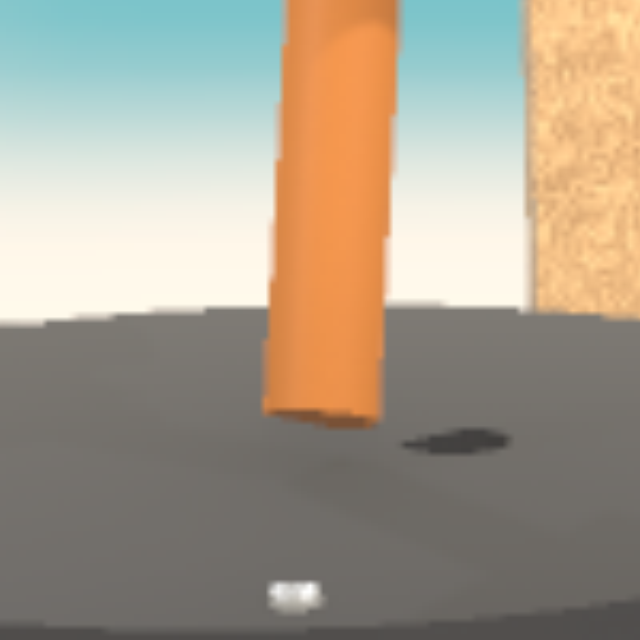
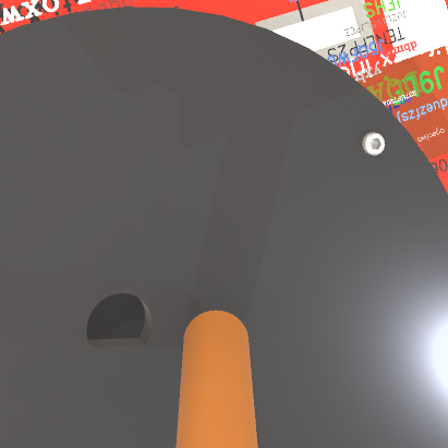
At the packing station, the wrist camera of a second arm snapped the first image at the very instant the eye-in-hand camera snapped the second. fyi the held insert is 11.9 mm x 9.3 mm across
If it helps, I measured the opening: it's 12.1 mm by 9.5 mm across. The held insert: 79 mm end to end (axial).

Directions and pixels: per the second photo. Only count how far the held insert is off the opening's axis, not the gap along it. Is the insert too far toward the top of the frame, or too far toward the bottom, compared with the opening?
Too far toward the bottom
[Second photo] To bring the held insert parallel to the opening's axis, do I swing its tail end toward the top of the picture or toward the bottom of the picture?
Up
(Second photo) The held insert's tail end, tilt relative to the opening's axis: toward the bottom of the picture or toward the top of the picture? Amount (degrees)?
Down, 11.4°
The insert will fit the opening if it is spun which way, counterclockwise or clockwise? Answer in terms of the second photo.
clockwise
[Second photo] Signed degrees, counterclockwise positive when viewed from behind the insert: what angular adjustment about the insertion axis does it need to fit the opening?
-5.6
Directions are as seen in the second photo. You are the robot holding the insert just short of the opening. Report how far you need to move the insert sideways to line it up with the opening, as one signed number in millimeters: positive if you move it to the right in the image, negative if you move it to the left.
-17 mm
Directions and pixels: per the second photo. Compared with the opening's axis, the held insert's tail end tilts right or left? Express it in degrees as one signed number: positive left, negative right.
18.3
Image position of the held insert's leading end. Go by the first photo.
(320, 419)
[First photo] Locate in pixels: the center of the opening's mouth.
(456, 440)
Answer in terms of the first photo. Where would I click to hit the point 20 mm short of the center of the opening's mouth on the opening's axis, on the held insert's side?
(450, 256)
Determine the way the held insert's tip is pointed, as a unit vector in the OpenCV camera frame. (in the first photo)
[-0.05, 1.00, -0.03]
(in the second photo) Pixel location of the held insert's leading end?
(216, 341)
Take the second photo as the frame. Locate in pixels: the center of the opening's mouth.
(119, 327)
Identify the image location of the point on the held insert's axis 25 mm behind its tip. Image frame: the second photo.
(216, 424)
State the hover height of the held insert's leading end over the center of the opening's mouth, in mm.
5 mm
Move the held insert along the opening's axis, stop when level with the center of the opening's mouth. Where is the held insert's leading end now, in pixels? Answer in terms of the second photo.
(207, 333)
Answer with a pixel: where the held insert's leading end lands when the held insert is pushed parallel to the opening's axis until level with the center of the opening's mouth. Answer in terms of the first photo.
(323, 465)
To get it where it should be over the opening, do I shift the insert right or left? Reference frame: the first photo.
right
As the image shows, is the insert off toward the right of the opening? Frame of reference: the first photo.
No
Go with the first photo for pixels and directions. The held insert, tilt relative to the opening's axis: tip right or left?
Left
